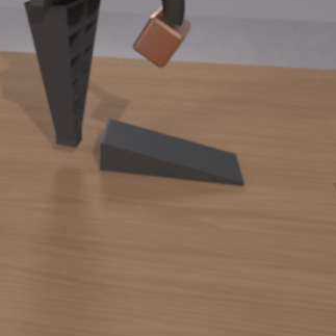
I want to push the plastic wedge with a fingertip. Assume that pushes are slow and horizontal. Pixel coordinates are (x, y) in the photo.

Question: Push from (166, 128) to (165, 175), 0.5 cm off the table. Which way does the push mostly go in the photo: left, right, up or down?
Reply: down

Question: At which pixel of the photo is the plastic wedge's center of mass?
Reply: (153, 152)

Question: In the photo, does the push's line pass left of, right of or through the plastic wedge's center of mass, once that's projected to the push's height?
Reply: Right of it

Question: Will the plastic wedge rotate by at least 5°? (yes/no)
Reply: yes
